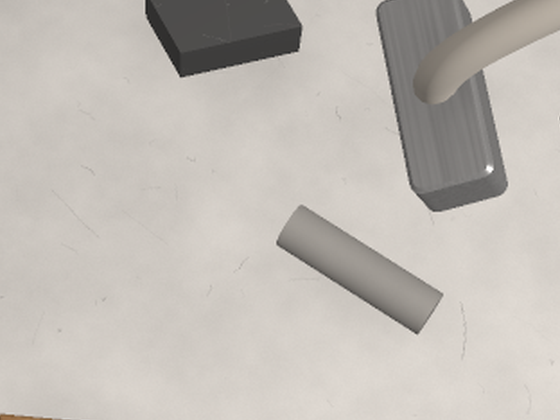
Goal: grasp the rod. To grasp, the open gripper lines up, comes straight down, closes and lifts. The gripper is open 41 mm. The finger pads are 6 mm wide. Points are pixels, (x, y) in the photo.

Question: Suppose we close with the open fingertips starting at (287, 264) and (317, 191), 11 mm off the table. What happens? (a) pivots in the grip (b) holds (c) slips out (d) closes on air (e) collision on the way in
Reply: b
